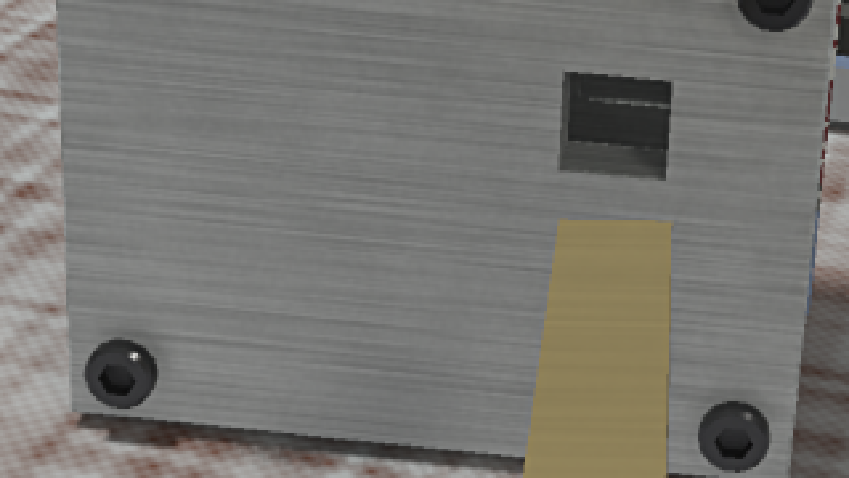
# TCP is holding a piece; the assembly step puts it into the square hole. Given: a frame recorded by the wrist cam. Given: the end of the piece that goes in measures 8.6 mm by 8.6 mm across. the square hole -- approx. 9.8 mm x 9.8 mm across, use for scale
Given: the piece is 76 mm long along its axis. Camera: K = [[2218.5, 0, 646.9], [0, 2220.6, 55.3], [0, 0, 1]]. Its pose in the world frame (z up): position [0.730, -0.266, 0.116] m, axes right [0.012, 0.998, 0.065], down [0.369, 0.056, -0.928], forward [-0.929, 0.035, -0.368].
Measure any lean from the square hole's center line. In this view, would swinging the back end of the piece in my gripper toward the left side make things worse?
No

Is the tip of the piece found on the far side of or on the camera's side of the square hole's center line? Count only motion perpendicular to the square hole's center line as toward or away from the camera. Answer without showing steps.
Camera's side

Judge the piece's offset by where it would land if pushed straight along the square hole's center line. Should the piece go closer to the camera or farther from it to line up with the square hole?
Farther

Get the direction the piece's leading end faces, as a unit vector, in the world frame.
[-1.00, 0.03, -0.01]

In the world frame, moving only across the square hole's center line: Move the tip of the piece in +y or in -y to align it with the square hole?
-y

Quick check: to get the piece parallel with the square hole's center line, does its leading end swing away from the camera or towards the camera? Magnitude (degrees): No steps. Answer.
Towards, 1°

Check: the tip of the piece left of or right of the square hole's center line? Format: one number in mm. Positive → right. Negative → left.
2.8

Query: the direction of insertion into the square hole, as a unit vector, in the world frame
[-1.00, 0.10, 0.00]

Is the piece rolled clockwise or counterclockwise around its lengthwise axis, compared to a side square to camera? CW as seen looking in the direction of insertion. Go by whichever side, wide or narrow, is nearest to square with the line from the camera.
Counterclockwise
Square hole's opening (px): [615, 126]
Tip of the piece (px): [615, 270]
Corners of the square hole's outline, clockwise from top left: [563, 70], [673, 81], [665, 181], [558, 170]
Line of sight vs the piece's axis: 26°
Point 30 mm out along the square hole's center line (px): [576, 278]
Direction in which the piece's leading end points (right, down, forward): [0.02, -0.36, 0.93]
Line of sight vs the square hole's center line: 24°
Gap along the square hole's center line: 30.8 mm
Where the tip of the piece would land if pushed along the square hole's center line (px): [649, 114]
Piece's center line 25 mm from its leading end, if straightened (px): [577, 441]
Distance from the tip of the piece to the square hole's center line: 3.4 mm
